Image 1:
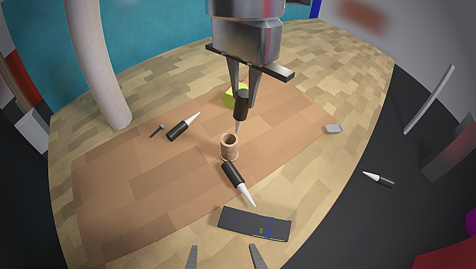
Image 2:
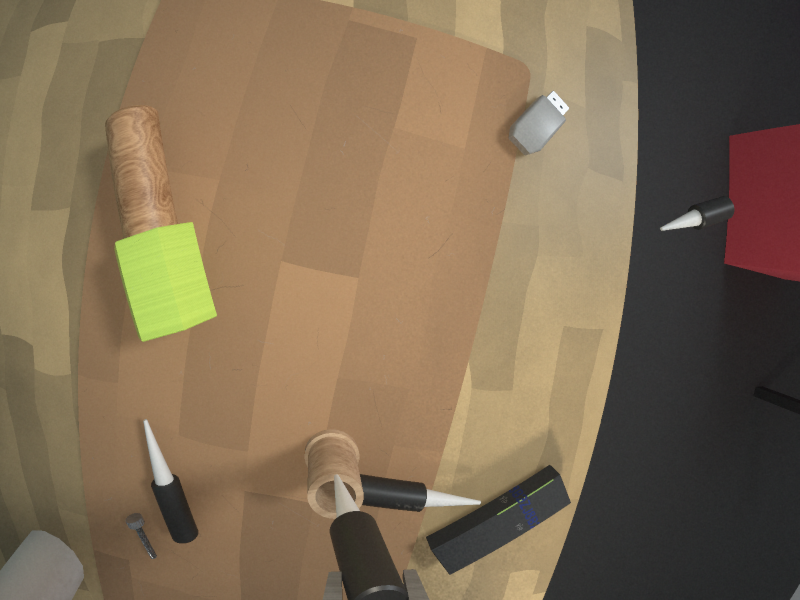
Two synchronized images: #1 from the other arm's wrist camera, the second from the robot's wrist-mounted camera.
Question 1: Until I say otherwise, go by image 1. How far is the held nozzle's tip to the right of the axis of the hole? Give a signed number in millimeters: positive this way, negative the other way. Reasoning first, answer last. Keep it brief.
Tip at [236, 132], hole at [229, 139]
Gap along the axis ≈ 3.1 mm
Pushed straight in, it lands at [236, 134]
Its miss has a component of 6.7 px right
Scale that way ≈ 0.68 px/mm
Offset = 6.7 / 0.68 = 9.9 mm
Answer: 9.9
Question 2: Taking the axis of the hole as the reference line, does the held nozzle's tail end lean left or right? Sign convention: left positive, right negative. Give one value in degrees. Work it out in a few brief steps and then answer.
Tip at [236, 132]
50 mm back along its center line: [240, 110]
If it were straight, that would be at [237, 108]
The difference has a component of 3.1 px right
At about 0.8 px/mm, that's 3.1 / 0.8 = 3.9 mm
Its tail end leans asin(3.9 / 50) = 4° that way, so its tip points left
Answer: -4
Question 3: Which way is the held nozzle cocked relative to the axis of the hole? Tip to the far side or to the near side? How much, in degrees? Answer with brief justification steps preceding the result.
If it were straight, the held nozzle would be seen about 38° from end-on
It's seen about 34° from end-on
Its tail end leans 38 - 34 = 4° to the near side, so its tip points to the far side
Answer: 4° to the far side
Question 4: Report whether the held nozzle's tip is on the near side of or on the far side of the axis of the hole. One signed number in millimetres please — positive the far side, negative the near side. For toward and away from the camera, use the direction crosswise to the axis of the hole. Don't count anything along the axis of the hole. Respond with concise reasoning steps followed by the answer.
Image 1: tip at [236, 132], hole at [229, 139]
Image 2: tip at [336, 476], hole at [335, 497]
Let g be the gap along the axis, d the offset away from image 1's camera, and s the offset to the right in image 1
s ≈ 9.9 mm
In image 1 it looks 9.3 mm out along the axis: 0.59 g + 0.81 d - 0.03 s = 9.3
In image 2 it looks -9.5 mm out along the axis: 0.57 g - 0.62 d - 0.54 s = -9.5
Solving: g = 3.1 mm, d = 9.6 mm
Answer: 9.6
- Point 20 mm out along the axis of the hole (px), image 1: [229, 130]
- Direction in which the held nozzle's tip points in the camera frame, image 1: [-0.12, 0.57, 0.82]
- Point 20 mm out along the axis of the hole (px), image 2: [338, 522]
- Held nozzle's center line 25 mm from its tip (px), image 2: [346, 507]
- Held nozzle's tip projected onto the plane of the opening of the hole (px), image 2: [336, 473]
